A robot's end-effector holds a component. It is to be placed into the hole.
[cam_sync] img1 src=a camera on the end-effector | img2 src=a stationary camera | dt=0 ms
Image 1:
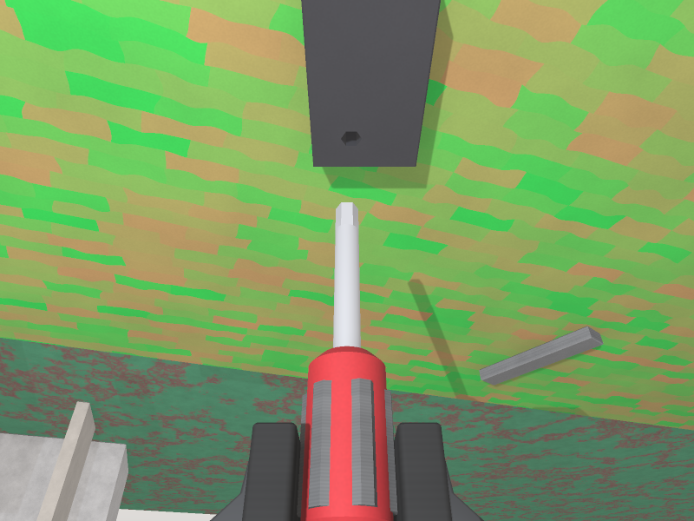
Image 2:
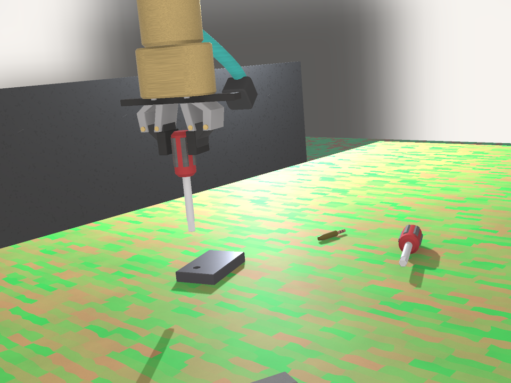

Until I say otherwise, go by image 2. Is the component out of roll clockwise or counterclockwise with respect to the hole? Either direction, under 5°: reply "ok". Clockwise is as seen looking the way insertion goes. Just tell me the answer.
ok
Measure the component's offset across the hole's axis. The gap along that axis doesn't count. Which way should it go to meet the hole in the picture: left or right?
Right
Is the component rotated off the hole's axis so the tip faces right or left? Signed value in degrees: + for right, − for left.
0
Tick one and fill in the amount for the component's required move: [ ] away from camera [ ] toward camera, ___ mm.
Toward camera, 2 mm
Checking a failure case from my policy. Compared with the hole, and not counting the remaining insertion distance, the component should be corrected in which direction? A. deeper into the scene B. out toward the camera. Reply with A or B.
B
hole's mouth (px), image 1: [351, 138]
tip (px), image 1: [347, 208]
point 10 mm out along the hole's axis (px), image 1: [351, 157]
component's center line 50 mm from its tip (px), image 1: [347, 347]
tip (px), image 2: [191, 230]
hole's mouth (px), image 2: [196, 267]
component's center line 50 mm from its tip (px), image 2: [186, 178]
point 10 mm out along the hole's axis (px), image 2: [195, 257]
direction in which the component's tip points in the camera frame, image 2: [0.08, 0.97, 0.21]
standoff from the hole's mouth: 0.036 m
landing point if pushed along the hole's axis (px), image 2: [195, 267]
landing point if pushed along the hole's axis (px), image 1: [347, 136]
